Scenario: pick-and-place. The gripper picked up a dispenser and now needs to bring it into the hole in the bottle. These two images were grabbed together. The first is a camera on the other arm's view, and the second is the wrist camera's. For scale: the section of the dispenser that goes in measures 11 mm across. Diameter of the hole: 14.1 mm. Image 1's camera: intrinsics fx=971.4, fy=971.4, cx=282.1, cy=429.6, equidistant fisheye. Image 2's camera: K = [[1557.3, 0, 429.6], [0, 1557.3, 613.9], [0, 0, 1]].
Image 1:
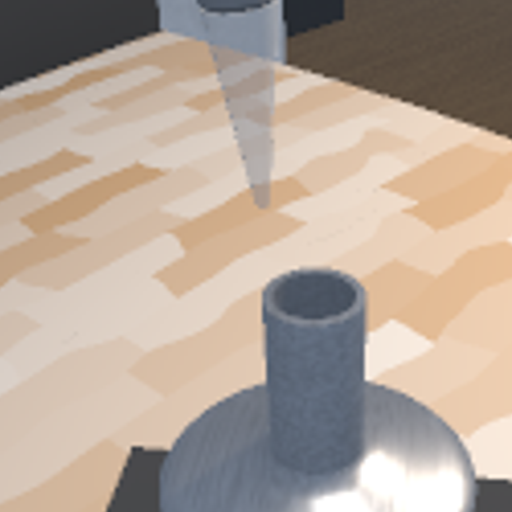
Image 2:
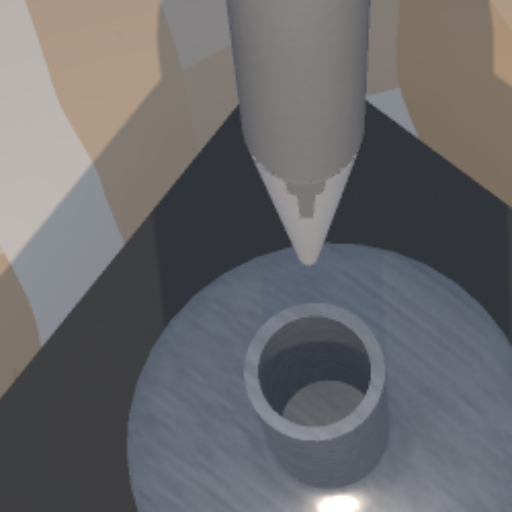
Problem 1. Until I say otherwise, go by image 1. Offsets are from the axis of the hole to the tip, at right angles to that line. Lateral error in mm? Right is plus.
-7.6 mm
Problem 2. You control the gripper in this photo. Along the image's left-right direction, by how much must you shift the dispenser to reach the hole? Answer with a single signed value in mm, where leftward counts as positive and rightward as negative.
-7.6 mm
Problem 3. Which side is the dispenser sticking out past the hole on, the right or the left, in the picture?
left
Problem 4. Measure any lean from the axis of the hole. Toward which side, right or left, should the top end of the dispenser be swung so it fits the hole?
right
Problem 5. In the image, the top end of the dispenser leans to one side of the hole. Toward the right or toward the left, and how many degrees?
Toward the left, 4°
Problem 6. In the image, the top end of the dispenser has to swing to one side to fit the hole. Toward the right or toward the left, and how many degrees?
Toward the right, 4°
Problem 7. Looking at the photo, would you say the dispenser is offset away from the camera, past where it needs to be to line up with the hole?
No
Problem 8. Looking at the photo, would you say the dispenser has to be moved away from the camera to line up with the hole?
Yes
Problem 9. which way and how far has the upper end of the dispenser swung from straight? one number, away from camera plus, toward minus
+2°
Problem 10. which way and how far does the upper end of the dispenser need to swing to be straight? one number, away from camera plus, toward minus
-2°
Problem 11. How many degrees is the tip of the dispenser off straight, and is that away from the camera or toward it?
2°, toward the camera
